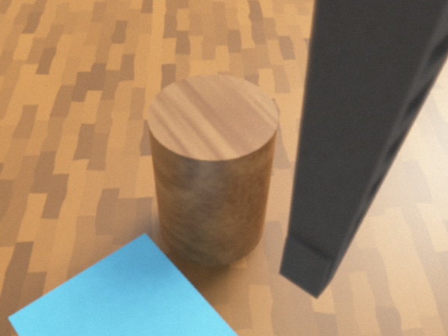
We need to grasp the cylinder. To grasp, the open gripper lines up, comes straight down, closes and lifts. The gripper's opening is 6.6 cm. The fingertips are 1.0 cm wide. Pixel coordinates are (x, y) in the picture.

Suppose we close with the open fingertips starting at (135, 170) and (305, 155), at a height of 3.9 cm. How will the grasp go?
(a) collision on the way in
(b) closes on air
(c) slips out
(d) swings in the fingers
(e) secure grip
e
